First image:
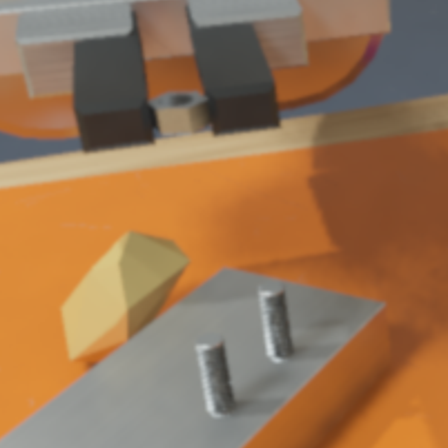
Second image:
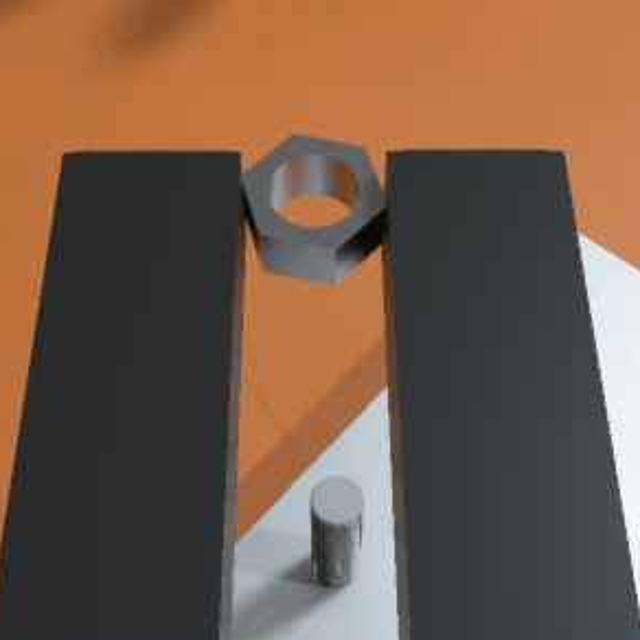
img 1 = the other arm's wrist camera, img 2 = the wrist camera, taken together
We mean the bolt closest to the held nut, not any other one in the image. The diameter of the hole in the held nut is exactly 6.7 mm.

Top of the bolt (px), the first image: x=209, y=339
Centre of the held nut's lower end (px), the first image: x=181, y=126
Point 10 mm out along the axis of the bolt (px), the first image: x=201, y=299
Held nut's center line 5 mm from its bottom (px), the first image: x=177, y=100
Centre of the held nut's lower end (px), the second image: x=314, y=229
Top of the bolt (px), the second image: x=337, y=499
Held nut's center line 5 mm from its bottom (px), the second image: x=313, y=190
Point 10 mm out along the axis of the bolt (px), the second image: x=339, y=457
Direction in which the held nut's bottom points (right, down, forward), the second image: [0.01, 0.56, 0.83]
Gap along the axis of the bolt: 48 mm
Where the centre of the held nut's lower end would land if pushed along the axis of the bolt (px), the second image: x=314, y=500
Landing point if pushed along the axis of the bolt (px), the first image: x=221, y=337

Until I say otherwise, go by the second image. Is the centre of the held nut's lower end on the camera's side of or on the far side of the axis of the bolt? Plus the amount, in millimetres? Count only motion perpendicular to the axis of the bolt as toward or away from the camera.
0 mm

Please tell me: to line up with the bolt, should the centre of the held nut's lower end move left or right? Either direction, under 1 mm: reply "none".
Right
